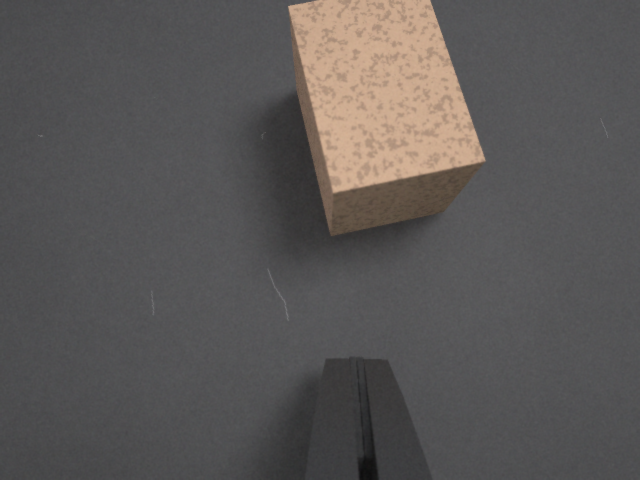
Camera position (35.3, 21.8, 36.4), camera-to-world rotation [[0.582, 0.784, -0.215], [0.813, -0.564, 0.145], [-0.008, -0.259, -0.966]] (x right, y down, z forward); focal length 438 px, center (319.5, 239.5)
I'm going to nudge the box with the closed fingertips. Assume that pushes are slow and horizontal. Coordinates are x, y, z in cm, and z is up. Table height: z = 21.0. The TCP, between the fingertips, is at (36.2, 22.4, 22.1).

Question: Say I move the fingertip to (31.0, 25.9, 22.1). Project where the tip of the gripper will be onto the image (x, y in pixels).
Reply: (346, 184)

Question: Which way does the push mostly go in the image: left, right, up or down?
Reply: up

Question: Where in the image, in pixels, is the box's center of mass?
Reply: (373, 118)

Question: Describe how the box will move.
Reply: It slides, and turns clockwise by about 10° (seen from above).
